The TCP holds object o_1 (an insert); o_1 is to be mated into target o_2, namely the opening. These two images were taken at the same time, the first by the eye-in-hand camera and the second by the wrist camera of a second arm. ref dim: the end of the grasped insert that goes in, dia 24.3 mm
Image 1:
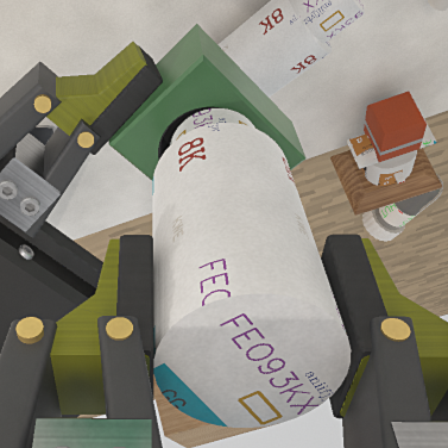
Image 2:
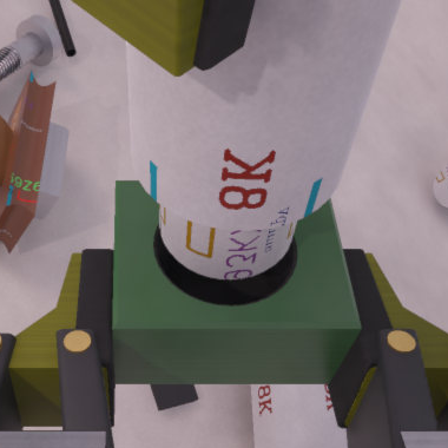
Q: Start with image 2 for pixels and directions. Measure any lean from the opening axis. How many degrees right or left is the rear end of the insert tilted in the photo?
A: 2° left.
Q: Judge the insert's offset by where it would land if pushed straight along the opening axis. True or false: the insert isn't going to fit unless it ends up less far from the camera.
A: True
